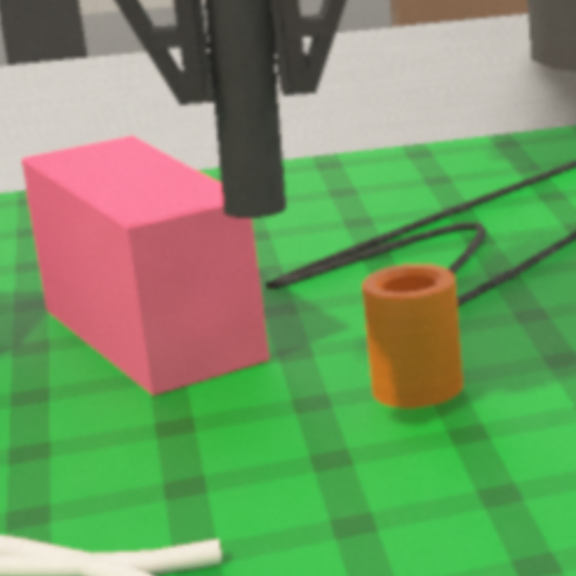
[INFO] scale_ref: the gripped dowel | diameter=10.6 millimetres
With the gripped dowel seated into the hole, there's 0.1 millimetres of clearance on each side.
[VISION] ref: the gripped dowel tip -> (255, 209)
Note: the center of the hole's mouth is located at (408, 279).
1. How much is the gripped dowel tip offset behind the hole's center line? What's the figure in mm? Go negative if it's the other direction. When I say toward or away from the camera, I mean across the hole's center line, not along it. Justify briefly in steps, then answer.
Lower end at (255, 209), hole at (408, 279)
Gap along the axis ≈ 28.0 mm
Pushed straight in, it lands at (273, 355)
Its miss has a component of 59.7 px toward the viewer
Scale that way ≈ 2.02 px/mm
Offset = 59.7 / 2.02 = 29.6 mm
Final answer: -29.6
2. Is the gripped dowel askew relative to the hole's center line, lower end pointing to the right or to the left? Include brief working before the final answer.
Lower end at (255, 209)
30 mm back along its center line: (241, 40)
If it were straight, that would be at (234, 42)
The difference has a component of 6.4 px to the right
At about 6.28 px/mm, that's 6.4 / 6.28 = 1.0 mm
Its back end leans asin(1.0 / 30) = 2° that way, so its lower end points to the left
Final answer: Left
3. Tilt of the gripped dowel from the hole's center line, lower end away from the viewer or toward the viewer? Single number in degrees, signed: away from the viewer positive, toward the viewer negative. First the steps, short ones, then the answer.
Lower end at (255, 209)
30 mm back along its center line: (241, 40)
If it were straight, that would be at (234, 42)
The difference has a component of 1.5 px away from the viewer
At about 1.39 px/mm, that's 1.5 / 1.39 = 1.1 mm
Its back end leans asin(1.1 / 30) = 2° that way, so its lower end points toward the viewer
Final answer: -2
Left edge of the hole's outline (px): (380, 282)
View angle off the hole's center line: 68 degrees
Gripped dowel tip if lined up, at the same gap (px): (396, 147)
